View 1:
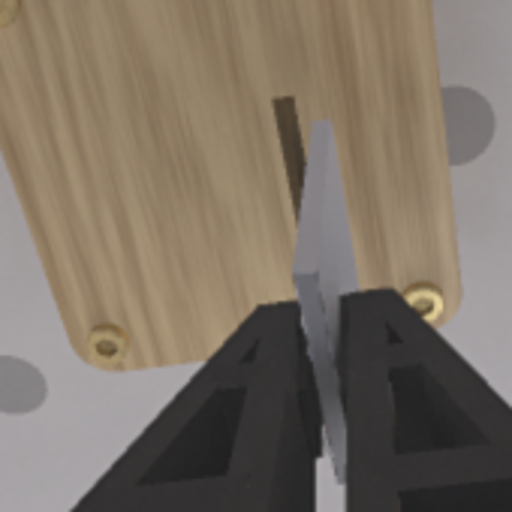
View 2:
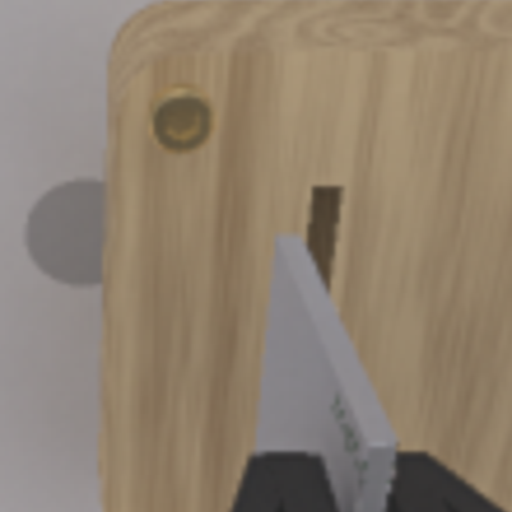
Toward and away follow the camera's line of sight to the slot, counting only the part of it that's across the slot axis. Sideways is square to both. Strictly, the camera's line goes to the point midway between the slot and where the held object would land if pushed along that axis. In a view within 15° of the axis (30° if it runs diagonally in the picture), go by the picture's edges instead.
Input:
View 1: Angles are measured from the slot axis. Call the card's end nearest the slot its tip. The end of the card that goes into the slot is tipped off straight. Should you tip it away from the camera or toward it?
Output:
away
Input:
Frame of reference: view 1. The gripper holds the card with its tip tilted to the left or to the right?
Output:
The tip is tilted to the right.
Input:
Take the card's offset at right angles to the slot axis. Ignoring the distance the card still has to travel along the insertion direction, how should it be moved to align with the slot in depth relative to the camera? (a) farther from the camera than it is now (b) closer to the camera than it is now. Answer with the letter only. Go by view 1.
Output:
a
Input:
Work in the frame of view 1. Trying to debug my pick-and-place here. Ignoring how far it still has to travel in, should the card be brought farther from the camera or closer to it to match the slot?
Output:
Farther
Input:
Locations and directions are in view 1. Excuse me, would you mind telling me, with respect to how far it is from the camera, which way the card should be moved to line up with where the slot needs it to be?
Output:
Farther from the camera
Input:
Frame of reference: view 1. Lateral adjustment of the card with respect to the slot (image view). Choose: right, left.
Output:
Left
